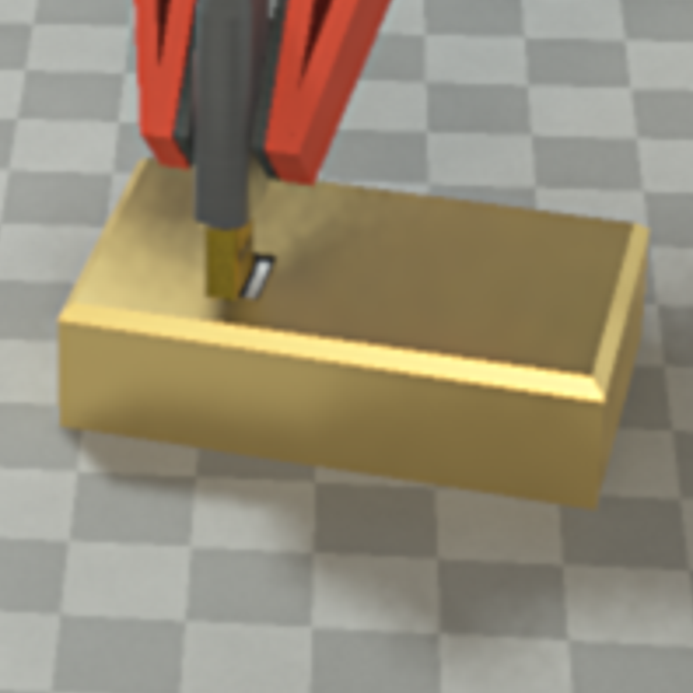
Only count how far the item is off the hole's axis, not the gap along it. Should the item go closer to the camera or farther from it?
Farther
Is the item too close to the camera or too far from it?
Too close
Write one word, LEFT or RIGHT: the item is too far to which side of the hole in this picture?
LEFT
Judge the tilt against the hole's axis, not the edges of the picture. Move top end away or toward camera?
toward
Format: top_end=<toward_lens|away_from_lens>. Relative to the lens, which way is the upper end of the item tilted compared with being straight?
top_end=away_from_lens
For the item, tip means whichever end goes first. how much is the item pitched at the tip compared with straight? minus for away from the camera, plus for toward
+6.7°
